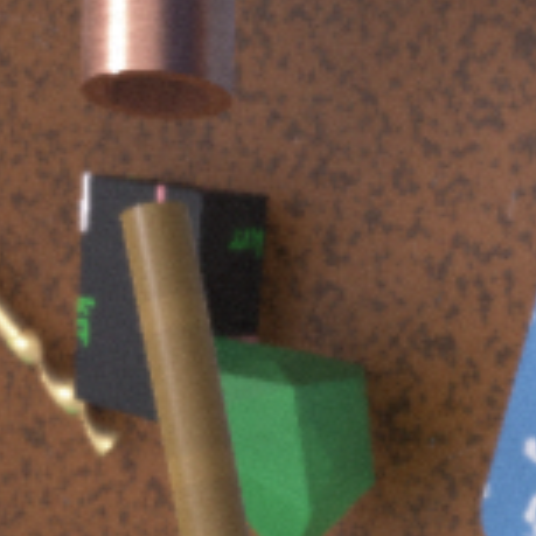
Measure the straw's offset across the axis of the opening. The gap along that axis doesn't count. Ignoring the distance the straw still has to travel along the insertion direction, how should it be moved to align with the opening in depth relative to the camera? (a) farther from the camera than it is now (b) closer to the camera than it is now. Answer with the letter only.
a
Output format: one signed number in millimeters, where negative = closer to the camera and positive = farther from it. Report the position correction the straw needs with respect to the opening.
3
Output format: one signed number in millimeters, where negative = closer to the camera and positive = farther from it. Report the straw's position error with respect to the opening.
-3
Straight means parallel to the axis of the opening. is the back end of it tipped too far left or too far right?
right
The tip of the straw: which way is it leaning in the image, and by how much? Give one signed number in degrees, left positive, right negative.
12°
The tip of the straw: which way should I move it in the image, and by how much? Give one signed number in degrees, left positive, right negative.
-12°
